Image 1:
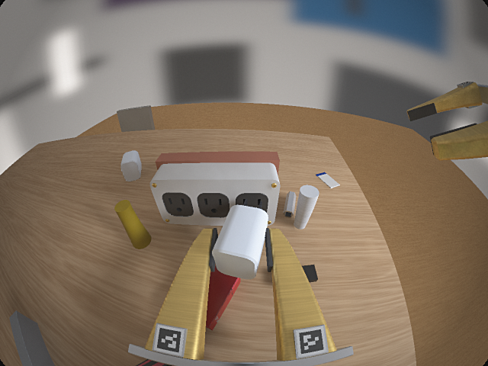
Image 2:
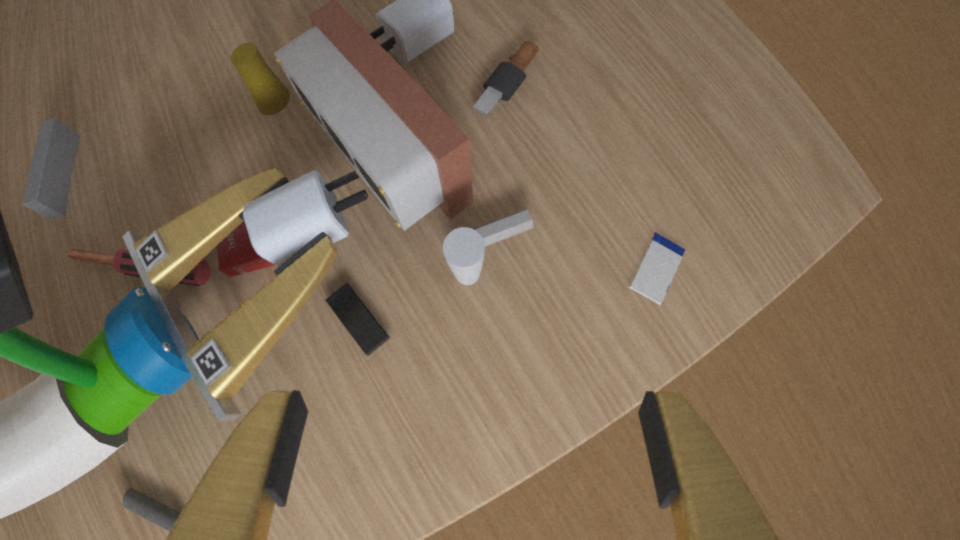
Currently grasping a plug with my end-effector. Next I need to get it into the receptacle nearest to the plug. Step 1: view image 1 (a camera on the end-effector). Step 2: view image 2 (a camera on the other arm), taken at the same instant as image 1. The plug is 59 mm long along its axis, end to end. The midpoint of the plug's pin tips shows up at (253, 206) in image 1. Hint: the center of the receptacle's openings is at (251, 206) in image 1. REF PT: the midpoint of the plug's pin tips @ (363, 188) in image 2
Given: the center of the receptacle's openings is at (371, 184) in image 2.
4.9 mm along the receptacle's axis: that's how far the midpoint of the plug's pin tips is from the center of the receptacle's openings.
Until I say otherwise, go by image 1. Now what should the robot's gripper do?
Tilt the plug's tail end 15 degrees right, pivoting on its leading end. Shift the plug 1.6 mm left and 4.0 mm farther from the camera. Then guide it straight in.
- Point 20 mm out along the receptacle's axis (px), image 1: (252, 223)
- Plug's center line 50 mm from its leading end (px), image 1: (237, 256)
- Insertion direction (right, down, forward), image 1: [0.00, -0.60, 0.80]
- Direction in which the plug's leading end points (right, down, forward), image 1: [0.25, -0.61, 0.75]
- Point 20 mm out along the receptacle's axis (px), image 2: (340, 207)
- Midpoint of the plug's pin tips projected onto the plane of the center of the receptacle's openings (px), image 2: (371, 182)
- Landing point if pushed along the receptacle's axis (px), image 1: (253, 202)
